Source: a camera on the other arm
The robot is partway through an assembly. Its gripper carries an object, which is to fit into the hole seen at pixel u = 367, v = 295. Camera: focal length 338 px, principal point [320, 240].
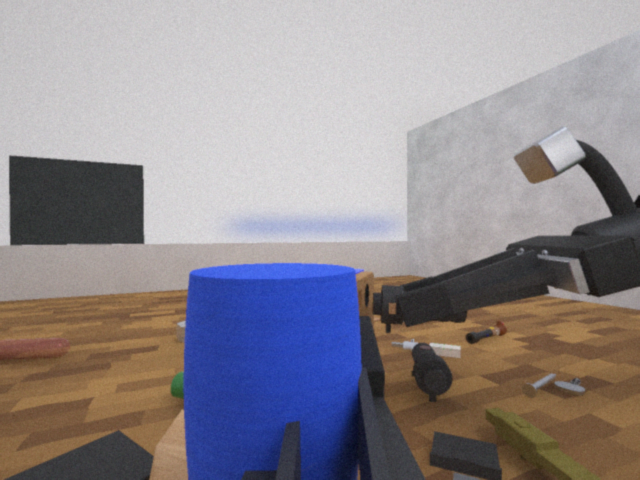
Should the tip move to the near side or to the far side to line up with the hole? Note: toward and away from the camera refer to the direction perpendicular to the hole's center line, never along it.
far side
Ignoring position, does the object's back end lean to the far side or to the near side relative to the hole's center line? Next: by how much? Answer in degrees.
12° to the far side
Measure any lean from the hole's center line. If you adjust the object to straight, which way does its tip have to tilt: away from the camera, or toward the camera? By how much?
Away from the camera, 12 degrees
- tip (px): [373, 303]
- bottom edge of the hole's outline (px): [366, 306]
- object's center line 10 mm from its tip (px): [386, 304]
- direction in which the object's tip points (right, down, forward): [-0.99, -0.03, 0.13]
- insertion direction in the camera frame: [-0.94, 0.00, 0.33]
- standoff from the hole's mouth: 7 mm
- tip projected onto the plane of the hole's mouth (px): [363, 303]
